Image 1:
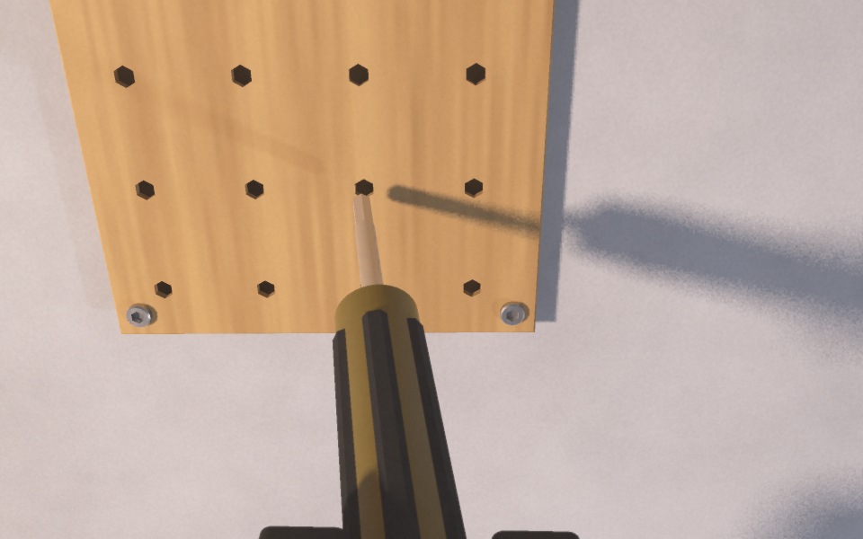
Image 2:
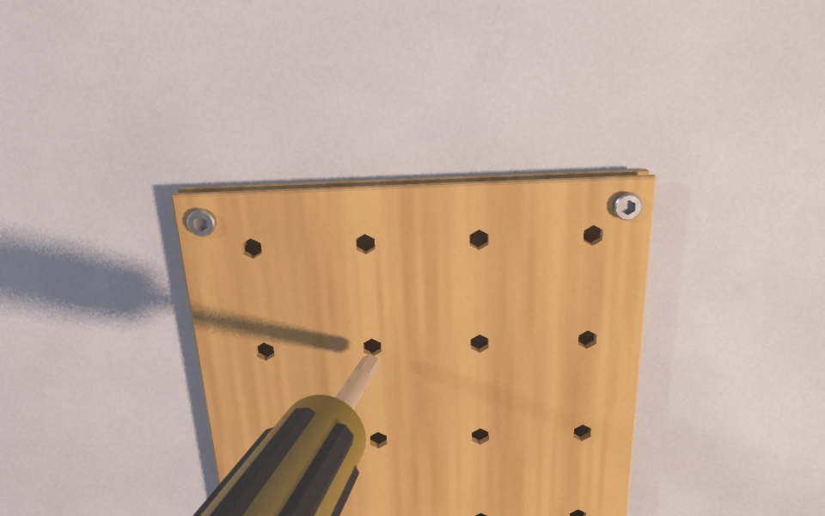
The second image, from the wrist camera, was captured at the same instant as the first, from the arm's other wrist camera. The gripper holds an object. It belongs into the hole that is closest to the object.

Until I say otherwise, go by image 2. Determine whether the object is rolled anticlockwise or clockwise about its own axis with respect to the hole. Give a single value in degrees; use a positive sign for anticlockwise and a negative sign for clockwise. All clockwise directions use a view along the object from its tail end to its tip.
-2
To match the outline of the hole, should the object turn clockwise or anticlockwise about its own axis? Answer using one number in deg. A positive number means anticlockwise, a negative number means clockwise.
2
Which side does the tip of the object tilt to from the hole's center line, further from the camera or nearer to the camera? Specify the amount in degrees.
further, 10 deg
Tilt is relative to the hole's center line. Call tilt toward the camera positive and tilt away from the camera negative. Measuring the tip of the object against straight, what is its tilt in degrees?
-10°
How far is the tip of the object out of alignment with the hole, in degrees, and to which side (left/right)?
10 degrees, right
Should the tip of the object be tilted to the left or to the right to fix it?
The tip should be tilted to the left.
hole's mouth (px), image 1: x=364, y=188
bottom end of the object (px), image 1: x=361, y=201
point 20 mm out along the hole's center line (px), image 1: x=355, y=225
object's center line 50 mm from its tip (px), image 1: x=384, y=377
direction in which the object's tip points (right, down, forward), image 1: [-0.14, -0.59, 0.79]
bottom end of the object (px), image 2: x=370, y=362
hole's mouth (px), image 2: x=372, y=347
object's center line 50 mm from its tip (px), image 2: x=295, y=479
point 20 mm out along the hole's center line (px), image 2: x=367, y=398
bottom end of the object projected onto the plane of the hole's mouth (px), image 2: x=372, y=346
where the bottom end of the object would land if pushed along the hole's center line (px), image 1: x=364, y=190
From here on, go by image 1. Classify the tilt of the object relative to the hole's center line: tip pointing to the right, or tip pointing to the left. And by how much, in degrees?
left, 11 deg
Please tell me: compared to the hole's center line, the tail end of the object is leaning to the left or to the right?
right
